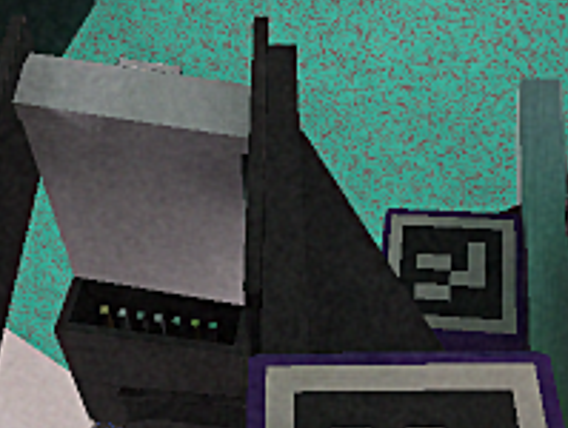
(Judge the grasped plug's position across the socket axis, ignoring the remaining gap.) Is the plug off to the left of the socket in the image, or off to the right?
It's off to the right.

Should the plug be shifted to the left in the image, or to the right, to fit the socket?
It should be shifted to the left.

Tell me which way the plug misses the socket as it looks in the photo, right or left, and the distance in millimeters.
Right, 1.8 millimeters

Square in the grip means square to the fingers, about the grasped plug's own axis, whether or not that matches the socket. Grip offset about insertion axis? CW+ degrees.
+11°

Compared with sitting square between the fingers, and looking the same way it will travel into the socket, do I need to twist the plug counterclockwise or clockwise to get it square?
counterclockwise

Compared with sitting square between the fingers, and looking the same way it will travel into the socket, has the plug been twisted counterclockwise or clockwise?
clockwise

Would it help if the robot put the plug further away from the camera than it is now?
Yes

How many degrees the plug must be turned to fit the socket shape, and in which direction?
2° counterclockwise

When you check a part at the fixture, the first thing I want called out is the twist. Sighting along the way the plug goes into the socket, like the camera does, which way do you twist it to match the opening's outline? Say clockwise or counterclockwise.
counterclockwise
